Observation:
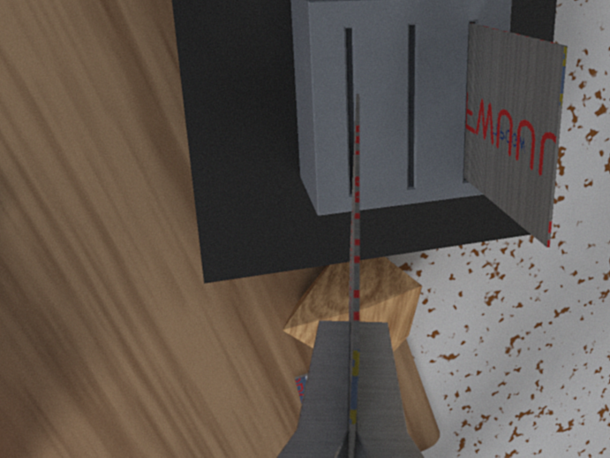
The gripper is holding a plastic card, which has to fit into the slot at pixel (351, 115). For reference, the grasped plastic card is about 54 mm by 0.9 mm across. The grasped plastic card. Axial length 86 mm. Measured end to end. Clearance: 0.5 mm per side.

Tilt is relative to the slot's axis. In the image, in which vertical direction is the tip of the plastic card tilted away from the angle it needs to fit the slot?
Up

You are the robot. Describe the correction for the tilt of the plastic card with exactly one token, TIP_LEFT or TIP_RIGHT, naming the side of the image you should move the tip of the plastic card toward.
TIP_LEFT

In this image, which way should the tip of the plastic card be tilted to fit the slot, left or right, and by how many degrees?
Left, 14.3 degrees

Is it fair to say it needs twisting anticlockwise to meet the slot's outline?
Yes

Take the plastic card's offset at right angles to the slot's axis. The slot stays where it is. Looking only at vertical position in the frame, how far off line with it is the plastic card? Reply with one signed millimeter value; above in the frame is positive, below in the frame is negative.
-12.7 mm

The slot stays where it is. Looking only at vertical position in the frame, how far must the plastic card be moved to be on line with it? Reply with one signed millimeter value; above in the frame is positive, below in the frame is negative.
+12.7 mm

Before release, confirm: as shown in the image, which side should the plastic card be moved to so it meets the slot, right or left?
Right

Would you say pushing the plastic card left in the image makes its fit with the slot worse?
Yes
